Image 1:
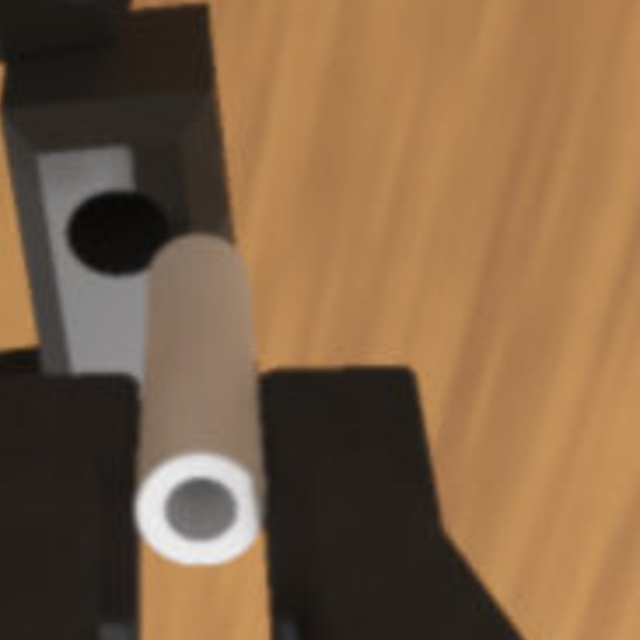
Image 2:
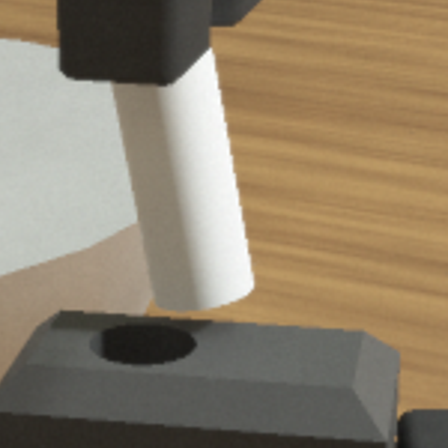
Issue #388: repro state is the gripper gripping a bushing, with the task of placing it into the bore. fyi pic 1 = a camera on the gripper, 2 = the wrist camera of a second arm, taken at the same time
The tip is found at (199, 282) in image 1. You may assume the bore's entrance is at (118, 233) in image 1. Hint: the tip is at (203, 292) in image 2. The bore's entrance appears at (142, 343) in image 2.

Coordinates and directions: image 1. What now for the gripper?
Tilt the bushing's rear end 10.7 deg farther from the camera, pivoting on its tip. Move the bushing 6 mm left and 3 mm closer to the camera. Then slide it straight in.
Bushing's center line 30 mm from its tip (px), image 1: (200, 493)
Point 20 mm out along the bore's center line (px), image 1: (112, 409)
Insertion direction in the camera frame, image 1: [-0.02, -0.49, 0.87]
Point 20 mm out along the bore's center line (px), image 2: (142, 58)
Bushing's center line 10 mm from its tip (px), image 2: (178, 157)
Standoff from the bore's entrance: 2 mm
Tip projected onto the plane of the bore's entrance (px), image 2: (203, 318)
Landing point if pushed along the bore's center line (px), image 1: (198, 266)
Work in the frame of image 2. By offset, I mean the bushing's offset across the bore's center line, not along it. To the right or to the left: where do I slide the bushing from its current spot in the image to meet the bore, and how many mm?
To the left, 4 mm
